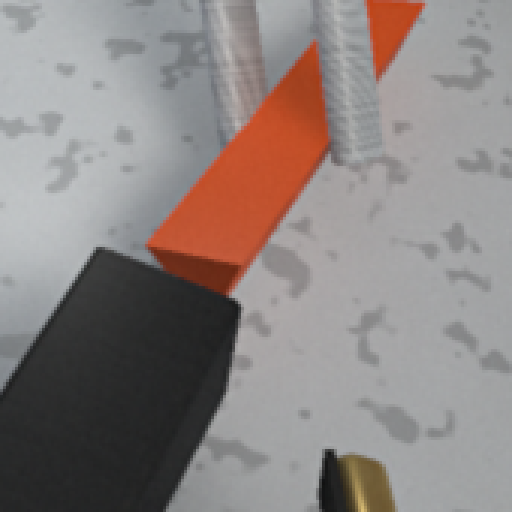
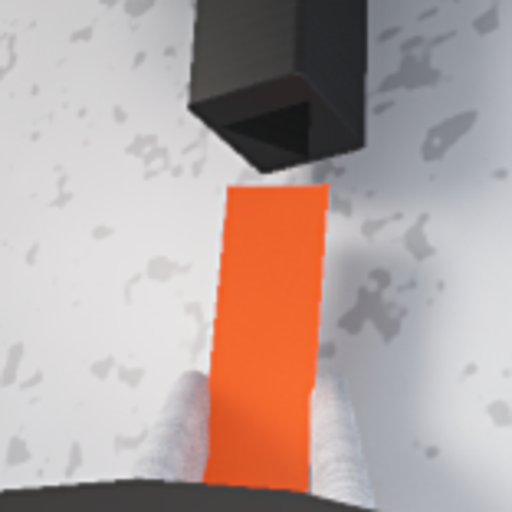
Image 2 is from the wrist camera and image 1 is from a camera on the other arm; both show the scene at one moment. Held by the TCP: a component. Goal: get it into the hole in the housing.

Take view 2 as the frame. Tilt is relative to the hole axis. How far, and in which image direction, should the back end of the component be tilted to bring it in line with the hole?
2° to the right

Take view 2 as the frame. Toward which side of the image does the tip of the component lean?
Right

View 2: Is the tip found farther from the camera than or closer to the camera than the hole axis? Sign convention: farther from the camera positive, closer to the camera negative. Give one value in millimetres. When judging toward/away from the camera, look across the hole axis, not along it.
+2.7

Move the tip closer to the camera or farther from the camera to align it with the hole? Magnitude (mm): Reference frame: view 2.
Closer, 2.7 mm

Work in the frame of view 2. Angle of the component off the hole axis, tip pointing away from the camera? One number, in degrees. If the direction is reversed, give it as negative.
-5

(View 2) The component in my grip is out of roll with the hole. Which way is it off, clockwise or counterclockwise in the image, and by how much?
Clockwise, by 18°.
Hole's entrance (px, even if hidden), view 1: (164, 323)
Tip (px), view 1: (197, 279)
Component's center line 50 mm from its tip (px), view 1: (317, 118)
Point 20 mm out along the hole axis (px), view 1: (215, 235)
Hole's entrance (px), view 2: (279, 129)
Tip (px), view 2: (283, 197)
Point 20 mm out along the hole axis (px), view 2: (274, 228)
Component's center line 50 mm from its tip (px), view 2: (260, 475)
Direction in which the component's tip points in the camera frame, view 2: [0.07, -0.97, 0.25]
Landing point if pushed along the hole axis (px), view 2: (286, 137)
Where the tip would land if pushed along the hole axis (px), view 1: (165, 335)

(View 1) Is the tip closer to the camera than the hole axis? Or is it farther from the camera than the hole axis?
Farther

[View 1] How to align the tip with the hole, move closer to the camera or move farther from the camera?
Closer

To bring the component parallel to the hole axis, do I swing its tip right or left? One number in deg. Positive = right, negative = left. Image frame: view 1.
+5

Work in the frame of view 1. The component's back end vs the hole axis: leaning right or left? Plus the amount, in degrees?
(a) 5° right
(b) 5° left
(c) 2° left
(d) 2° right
a
